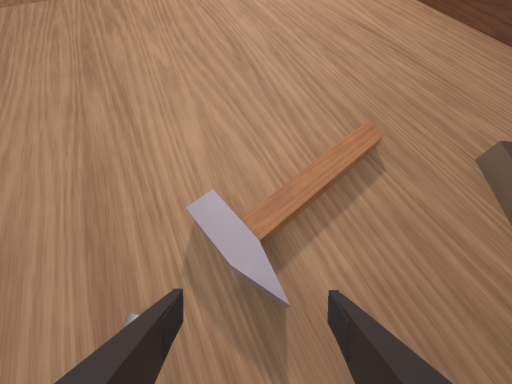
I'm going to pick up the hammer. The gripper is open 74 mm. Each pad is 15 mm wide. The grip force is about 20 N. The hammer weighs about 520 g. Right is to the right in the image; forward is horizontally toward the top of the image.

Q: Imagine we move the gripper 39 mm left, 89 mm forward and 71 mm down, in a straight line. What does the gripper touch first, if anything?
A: The hammer

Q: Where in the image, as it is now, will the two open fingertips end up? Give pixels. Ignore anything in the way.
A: (179, 210) and (253, 211)

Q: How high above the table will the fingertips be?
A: -12 mm

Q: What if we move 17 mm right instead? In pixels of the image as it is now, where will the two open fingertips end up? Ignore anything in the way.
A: (217, 305) and (361, 306)

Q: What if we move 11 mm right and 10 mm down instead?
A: (209, 306) and (342, 307)

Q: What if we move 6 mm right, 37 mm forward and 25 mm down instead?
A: (211, 248) and (317, 249)

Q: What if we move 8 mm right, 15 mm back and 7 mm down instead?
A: (198, 338) and (344, 339)

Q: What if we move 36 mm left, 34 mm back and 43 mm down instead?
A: (134, 374) and (257, 375)

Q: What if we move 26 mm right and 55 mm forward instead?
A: (238, 208) and (353, 209)

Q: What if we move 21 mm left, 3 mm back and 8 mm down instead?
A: (148, 312) and (286, 313)

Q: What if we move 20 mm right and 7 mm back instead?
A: (221, 321) and (370, 322)
